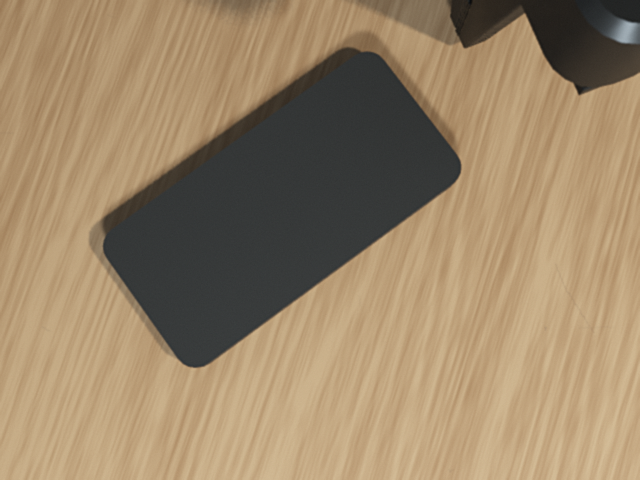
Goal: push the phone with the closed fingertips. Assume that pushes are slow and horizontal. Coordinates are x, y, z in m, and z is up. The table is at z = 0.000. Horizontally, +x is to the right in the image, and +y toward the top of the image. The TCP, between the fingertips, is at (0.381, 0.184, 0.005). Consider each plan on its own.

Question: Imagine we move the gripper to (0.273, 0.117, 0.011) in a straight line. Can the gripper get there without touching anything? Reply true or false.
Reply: false

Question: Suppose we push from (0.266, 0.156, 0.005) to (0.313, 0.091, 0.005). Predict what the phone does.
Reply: It slides, and turns clockwise by about 20° (seen from above).

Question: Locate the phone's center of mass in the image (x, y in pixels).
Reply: (283, 207)

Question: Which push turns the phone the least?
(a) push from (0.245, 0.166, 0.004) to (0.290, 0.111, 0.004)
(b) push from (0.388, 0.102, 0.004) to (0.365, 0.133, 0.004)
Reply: (a)

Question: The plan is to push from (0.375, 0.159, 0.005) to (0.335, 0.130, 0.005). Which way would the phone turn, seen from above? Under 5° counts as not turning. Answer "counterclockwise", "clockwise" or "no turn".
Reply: no turn

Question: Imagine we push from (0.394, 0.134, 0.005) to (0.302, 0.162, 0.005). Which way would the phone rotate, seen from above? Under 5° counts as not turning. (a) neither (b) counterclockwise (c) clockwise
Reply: b

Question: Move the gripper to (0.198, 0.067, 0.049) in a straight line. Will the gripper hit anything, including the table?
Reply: No

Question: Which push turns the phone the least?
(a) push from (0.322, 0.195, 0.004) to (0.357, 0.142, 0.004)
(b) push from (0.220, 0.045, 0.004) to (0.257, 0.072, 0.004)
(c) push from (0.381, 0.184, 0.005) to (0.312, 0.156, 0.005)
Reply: (b)

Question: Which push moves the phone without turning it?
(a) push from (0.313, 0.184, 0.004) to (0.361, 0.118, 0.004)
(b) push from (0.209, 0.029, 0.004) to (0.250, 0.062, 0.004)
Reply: (b)

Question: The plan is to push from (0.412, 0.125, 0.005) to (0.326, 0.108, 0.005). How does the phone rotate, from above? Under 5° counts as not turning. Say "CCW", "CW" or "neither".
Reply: neither
